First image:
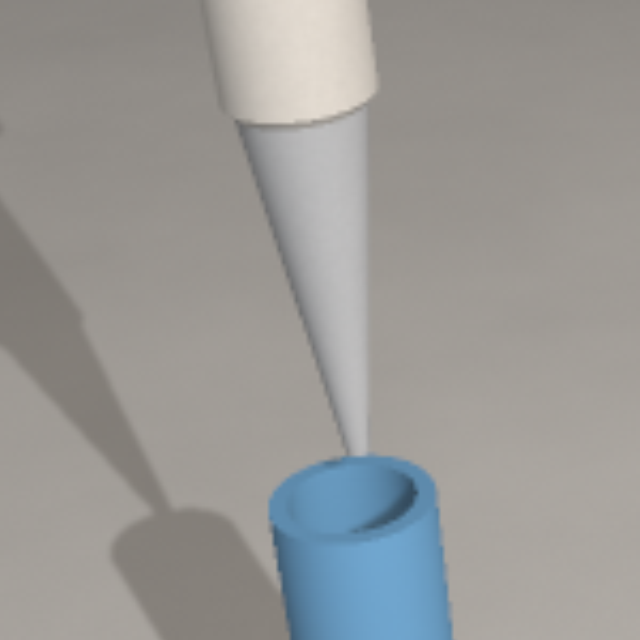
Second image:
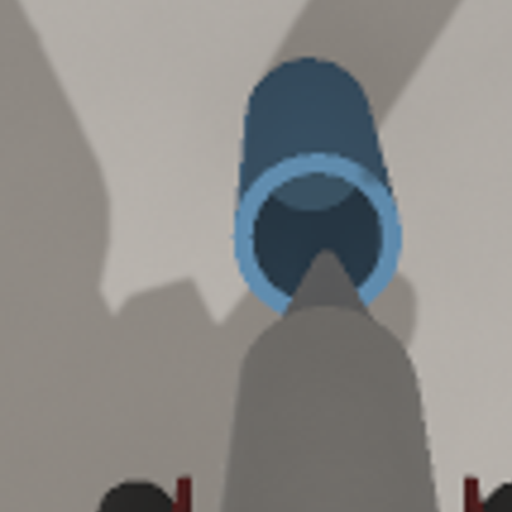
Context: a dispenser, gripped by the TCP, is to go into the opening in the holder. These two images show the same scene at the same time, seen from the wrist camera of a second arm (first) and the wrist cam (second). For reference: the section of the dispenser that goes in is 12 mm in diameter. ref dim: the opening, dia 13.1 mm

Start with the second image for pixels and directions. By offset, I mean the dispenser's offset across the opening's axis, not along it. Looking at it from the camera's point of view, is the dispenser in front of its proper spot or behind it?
behind
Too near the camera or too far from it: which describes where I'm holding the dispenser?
Too far from it.
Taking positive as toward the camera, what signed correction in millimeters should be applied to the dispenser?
+1.0 mm
